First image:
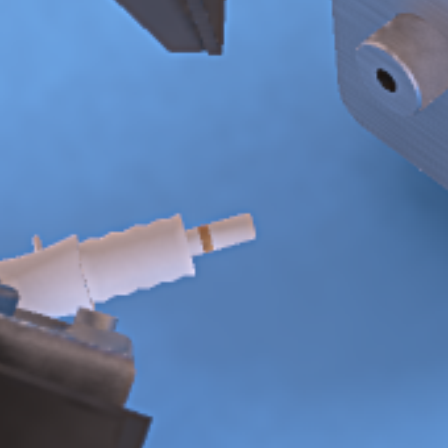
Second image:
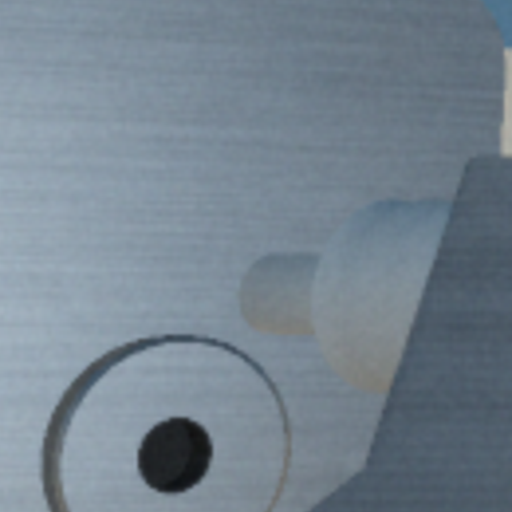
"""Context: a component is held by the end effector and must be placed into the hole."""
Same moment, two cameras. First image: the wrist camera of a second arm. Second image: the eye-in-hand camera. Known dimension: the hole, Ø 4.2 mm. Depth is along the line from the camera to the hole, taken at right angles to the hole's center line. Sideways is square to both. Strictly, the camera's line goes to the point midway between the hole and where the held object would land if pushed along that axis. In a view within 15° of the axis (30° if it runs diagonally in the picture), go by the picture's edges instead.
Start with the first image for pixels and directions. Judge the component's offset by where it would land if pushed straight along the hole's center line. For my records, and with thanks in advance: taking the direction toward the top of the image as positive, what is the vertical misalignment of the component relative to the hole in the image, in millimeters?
-4.1 mm

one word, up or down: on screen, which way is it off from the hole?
down

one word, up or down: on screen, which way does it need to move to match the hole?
up

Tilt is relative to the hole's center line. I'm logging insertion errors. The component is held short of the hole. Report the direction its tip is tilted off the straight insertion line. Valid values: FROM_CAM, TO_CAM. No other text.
TO_CAM

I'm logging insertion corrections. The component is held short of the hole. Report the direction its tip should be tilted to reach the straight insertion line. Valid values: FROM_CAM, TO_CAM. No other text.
FROM_CAM

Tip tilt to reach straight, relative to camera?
14° away from the camera.

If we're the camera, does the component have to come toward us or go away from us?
toward us

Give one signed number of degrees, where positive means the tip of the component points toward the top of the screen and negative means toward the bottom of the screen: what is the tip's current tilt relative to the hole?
-23

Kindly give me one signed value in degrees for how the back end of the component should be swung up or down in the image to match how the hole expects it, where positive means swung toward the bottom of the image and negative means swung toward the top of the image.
+23°

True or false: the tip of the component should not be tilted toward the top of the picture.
False
